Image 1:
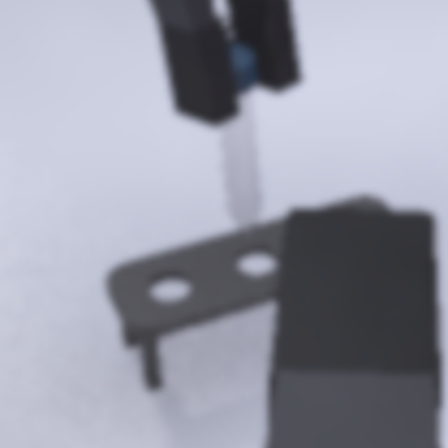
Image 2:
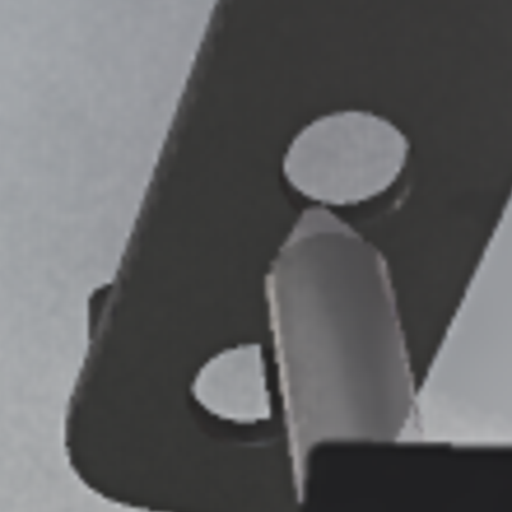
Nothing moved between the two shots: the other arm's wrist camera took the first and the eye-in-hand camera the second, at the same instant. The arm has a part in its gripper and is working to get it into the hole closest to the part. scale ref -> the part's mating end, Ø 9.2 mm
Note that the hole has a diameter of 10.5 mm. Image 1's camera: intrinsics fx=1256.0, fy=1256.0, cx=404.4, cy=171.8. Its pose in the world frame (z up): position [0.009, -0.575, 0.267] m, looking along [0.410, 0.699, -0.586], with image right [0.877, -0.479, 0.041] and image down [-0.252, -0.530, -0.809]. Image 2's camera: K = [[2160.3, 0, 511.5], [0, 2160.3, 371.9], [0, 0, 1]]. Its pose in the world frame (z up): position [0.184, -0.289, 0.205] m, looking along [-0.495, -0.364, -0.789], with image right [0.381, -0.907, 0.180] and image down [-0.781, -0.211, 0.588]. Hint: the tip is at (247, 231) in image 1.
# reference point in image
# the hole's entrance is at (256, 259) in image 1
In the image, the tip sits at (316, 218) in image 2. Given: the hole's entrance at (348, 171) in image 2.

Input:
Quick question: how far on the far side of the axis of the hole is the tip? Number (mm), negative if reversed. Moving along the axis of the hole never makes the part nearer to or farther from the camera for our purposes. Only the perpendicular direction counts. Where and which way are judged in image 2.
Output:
-0.8
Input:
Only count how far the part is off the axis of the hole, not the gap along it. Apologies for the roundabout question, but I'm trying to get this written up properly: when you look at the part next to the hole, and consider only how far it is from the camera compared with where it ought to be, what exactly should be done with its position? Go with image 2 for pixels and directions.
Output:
Move it farther from the camera
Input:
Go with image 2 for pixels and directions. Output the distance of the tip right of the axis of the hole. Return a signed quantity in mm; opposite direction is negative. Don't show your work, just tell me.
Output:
-3.3
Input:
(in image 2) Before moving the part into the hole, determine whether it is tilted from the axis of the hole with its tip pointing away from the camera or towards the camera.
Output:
Towards
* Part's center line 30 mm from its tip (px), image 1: (238, 139)
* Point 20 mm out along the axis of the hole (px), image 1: (254, 198)
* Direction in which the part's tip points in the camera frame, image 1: [0.00, 0.78, 0.62]
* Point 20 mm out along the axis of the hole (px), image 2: (381, 309)
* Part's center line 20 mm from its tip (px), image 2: (346, 380)
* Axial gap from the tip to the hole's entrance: 7.2 mm
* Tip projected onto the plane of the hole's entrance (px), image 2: (306, 171)
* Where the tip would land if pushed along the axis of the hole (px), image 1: (248, 252)
